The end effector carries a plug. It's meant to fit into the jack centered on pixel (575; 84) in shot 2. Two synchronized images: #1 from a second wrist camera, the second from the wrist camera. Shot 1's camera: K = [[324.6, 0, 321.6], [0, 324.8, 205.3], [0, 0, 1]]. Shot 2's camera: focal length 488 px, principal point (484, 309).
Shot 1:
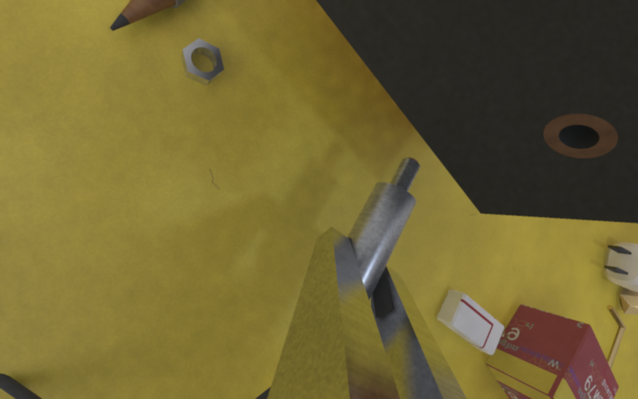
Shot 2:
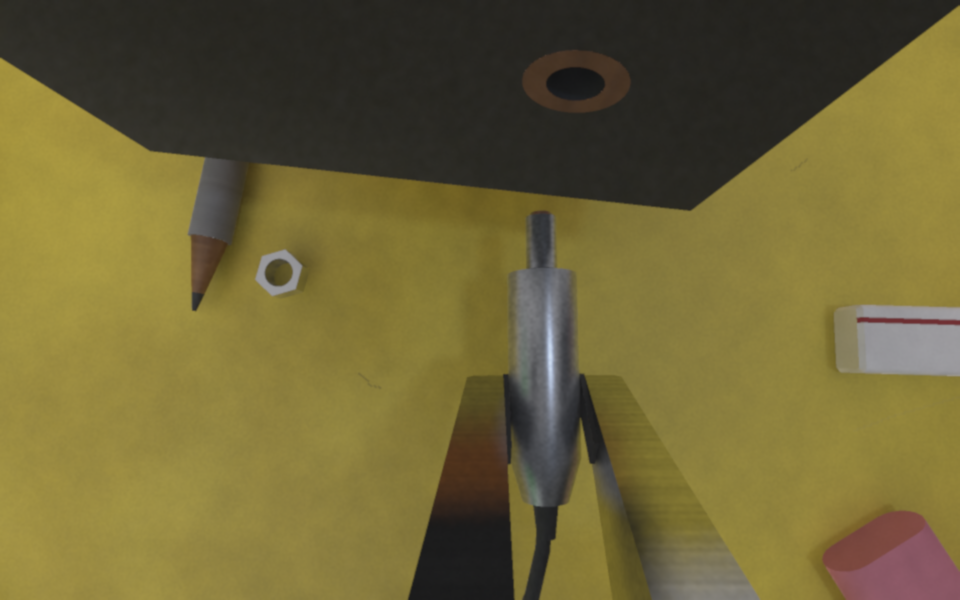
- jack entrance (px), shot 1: (578, 136)
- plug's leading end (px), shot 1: (412, 161)
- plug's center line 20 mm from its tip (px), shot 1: (380, 222)
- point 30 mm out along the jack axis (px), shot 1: (505, 284)
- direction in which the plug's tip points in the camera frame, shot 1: [0.48, -0.84, 0.23]
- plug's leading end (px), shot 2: (540, 213)
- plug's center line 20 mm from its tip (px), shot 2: (542, 326)
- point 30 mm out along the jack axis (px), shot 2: (542, 395)
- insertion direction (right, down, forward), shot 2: [0.12, -0.99, 0.11]
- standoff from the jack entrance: 0.4 mm
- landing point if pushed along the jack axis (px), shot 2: (540, 211)
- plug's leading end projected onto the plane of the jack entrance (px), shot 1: (412, 160)

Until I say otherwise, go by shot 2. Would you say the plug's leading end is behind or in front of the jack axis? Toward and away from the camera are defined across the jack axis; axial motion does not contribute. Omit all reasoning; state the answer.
behind

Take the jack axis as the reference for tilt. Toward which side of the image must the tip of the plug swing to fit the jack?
Right

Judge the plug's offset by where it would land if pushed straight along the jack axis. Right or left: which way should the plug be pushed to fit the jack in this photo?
It should be pushed to the right.

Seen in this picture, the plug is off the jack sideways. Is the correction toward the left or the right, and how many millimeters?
Toward the right, 2.6 mm

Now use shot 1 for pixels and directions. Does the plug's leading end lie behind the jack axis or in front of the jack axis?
behind

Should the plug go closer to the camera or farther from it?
Closer
